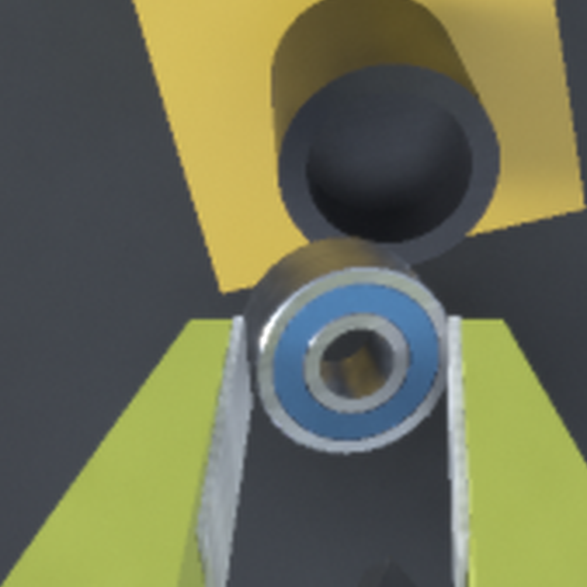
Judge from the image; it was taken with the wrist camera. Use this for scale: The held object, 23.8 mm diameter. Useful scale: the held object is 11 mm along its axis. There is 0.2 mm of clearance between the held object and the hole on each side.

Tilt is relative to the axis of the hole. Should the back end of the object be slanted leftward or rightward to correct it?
It should be slanted leftward.
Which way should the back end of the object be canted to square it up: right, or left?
It should be canted left.
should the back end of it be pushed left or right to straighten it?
left
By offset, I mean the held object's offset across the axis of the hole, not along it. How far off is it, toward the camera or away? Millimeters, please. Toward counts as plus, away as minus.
-4 mm
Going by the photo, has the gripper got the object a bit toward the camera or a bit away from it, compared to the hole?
A bit away from the camera, 4 mm.
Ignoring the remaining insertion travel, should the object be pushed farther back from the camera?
No.
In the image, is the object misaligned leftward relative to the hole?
Yes
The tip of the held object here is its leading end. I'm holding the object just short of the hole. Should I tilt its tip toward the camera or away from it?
Toward the camera.
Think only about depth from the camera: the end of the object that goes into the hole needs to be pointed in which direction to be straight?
Toward the camera
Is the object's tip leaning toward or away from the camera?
It's leaning away from the camera.
